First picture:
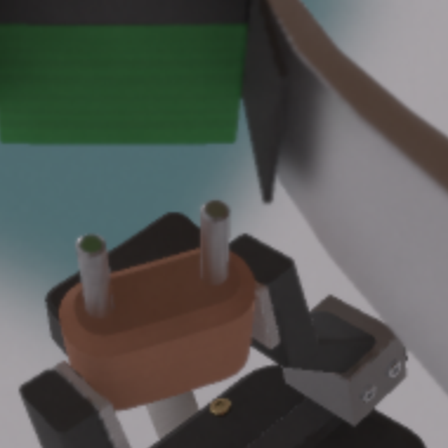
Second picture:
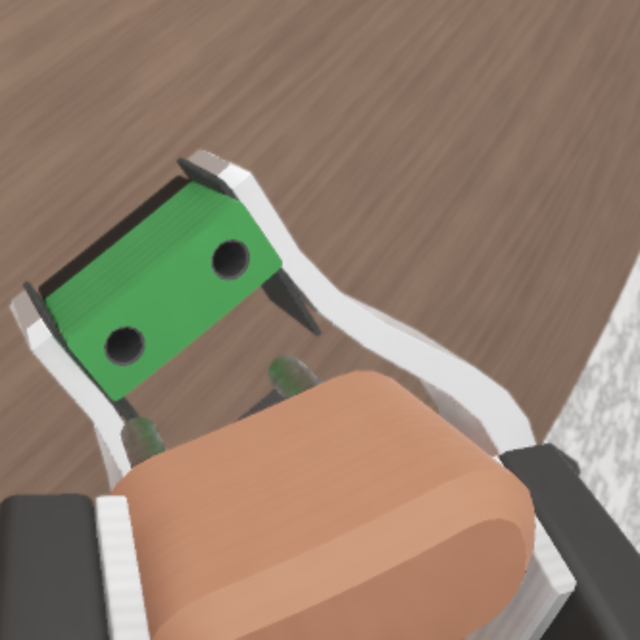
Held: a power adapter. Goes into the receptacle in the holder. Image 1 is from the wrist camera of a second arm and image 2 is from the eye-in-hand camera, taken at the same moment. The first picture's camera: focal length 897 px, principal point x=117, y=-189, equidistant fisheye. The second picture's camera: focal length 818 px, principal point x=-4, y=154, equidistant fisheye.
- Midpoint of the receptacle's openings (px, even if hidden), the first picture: x=117, y=114
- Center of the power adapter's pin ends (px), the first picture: x=154, y=226
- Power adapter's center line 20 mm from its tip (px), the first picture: x=158, y=296
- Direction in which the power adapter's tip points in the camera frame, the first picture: [-0.06, -0.89, -0.46]
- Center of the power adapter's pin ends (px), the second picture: x=211, y=401
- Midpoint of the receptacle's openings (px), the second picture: x=178, y=303
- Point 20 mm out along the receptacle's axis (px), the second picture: x=230, y=351
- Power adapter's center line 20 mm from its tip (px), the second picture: x=262, y=478
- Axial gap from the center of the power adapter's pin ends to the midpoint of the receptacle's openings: 18.9 mm
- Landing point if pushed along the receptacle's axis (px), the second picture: x=166, y=349
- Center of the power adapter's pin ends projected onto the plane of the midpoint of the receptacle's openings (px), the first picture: x=157, y=136

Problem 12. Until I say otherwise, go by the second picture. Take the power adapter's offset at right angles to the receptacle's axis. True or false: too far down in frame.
True

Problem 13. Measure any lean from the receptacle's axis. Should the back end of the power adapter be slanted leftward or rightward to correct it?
It should be slanted rightward.

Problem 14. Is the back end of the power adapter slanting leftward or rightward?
It slants leftward.

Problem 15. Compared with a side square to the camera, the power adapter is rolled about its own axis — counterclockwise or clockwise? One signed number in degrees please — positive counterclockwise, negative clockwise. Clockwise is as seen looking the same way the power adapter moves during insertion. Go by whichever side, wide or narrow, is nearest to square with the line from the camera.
-13

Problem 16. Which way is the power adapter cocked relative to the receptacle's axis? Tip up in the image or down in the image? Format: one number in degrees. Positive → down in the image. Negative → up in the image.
1

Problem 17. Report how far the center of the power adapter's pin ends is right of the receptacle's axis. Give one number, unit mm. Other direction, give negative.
-1.4

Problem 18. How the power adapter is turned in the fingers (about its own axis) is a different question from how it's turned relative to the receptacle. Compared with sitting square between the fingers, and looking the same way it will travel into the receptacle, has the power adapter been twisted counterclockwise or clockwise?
counterclockwise

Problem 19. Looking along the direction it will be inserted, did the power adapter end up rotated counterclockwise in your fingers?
Yes

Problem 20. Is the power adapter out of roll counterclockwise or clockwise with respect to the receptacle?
Clockwise

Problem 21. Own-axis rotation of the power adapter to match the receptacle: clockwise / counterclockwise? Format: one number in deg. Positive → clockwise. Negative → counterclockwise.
-16

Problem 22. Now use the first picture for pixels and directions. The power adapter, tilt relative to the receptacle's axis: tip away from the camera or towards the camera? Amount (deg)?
4° towards

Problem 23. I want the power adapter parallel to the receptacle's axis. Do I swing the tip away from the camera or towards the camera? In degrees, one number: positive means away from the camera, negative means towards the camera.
4

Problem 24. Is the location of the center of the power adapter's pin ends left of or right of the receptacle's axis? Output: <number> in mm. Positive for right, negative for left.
5.3
